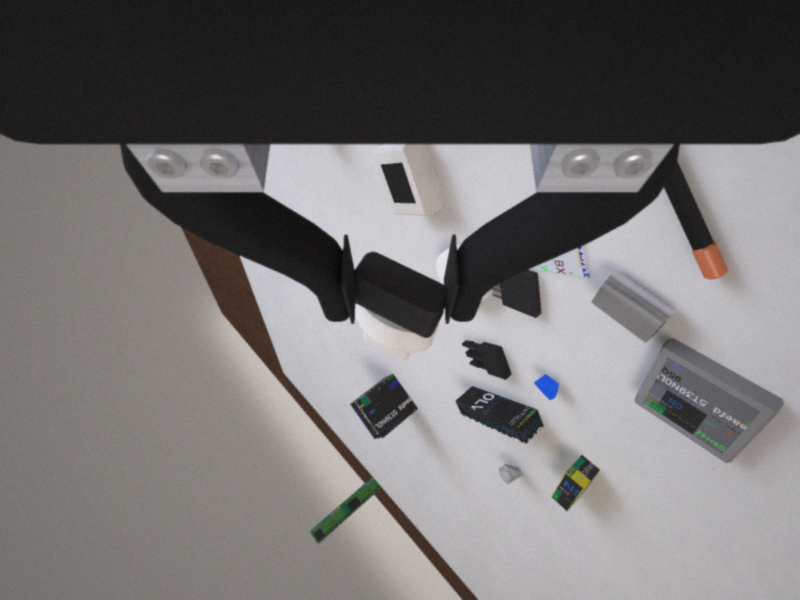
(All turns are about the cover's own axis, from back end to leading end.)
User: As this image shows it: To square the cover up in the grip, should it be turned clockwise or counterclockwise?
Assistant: Counterclockwise
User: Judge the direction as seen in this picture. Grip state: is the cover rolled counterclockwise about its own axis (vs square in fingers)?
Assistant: No
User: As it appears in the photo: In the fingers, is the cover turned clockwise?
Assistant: Yes
